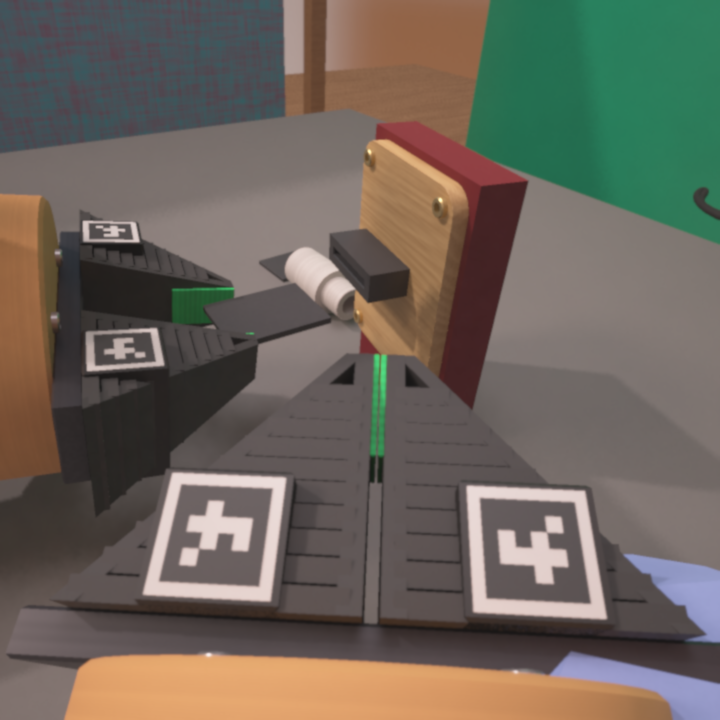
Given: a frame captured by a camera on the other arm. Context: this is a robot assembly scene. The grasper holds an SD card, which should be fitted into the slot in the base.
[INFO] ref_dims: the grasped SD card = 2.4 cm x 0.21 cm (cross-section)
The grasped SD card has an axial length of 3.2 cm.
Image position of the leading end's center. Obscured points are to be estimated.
[312, 301]

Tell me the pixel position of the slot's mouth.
[347, 266]

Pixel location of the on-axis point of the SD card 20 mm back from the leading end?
[254, 317]

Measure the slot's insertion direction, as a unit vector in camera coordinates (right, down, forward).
[0.91, -0.21, 0.37]

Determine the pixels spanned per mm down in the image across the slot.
3.1

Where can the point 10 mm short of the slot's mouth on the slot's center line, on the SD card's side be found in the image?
[319, 271]

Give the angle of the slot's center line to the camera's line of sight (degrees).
67.7

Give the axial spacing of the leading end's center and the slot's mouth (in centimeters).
1.32

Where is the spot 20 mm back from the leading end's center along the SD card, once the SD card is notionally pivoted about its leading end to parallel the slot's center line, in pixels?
[251, 312]

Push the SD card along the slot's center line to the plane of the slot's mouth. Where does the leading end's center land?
[350, 295]

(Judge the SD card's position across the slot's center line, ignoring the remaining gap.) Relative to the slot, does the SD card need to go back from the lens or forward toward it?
Forward toward the lens, 1.9 mm.

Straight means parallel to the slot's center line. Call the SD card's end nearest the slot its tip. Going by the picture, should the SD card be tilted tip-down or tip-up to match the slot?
tip-down

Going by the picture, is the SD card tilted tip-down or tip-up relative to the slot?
tip-up

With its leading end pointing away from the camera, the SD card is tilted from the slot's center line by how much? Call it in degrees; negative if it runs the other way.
6.0

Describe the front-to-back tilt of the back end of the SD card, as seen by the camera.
Leaning toward the camera
